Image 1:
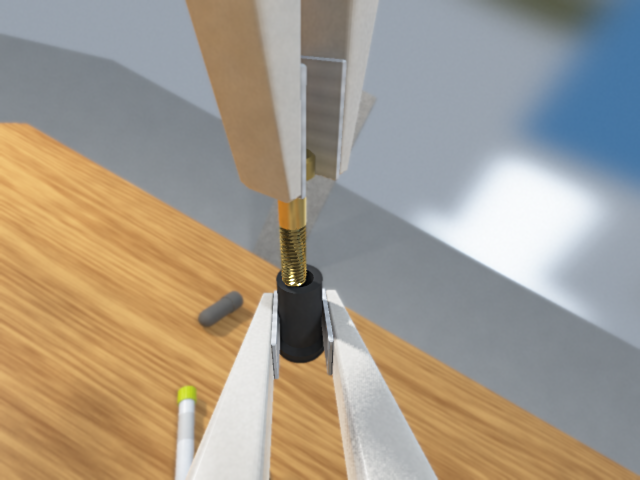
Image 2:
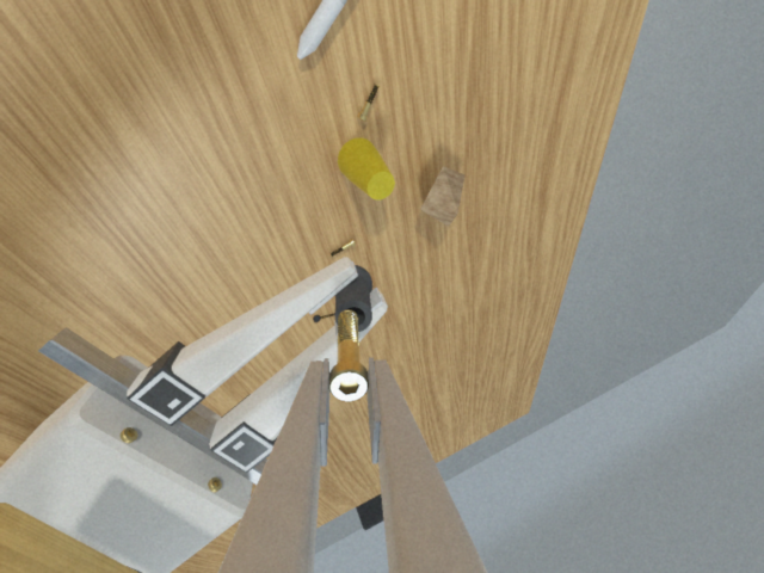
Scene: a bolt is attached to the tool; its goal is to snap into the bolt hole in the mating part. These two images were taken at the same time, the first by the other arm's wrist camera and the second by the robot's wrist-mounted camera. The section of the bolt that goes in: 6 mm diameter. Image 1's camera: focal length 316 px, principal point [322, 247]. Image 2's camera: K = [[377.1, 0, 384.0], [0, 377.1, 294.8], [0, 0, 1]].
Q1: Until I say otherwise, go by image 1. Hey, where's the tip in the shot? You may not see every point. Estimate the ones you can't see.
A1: [294, 278]
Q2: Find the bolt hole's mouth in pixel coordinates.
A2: [299, 277]
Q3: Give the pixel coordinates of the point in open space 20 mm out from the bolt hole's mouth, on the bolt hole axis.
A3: [297, 204]
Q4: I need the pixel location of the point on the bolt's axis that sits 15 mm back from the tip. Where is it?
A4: [292, 225]
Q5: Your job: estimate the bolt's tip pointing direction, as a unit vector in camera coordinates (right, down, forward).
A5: [-0.03, 0.82, 0.58]
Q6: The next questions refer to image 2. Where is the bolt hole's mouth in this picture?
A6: [353, 317]
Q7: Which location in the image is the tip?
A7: [347, 318]
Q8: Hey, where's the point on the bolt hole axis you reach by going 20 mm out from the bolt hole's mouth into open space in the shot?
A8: [355, 356]
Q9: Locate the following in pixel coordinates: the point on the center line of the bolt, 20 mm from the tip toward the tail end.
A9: [348, 358]
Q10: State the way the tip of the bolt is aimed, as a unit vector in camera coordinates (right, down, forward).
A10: [-0.10, -0.46, 0.88]
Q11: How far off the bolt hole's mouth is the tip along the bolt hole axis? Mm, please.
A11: 0.8 mm
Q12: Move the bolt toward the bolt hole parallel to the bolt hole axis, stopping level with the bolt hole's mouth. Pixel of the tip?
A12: [347, 316]
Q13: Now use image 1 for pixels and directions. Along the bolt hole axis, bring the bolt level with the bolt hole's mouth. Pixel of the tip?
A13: [294, 281]
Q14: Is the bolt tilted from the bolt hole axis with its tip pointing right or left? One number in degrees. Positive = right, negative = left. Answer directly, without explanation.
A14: -1
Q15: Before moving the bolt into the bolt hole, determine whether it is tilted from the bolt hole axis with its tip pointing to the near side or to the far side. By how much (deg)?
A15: 0 deg
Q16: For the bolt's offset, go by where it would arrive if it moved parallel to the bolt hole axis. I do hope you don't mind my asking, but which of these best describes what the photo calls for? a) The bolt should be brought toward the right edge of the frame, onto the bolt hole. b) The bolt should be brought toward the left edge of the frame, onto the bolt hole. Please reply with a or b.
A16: a
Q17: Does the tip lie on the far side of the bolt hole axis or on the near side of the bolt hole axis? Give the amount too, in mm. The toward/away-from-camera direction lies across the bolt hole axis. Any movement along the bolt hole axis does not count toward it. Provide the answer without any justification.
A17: 1.3 mm to the near side
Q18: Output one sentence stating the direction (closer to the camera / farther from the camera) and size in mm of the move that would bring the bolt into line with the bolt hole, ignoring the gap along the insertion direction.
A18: Move it 1.3 mm farther from the camera.
